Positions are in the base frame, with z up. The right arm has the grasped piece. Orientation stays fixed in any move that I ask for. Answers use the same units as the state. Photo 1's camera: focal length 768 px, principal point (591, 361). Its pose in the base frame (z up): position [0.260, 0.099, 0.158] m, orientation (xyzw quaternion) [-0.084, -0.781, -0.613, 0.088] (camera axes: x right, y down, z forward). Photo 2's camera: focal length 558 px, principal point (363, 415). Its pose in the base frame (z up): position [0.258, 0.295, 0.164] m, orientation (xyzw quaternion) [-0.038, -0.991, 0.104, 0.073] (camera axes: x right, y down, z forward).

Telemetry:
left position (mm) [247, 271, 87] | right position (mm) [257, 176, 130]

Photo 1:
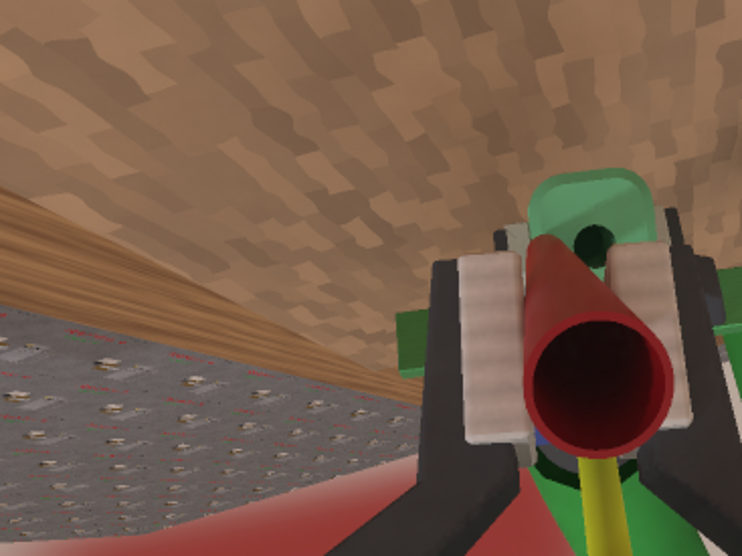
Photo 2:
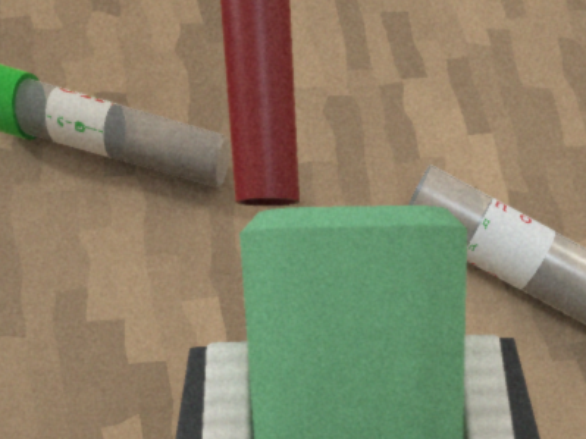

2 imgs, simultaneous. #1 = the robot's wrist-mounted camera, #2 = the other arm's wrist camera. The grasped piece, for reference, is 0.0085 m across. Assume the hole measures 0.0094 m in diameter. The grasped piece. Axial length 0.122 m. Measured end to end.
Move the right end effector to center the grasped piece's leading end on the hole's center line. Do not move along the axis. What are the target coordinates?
[246, 176, 131]
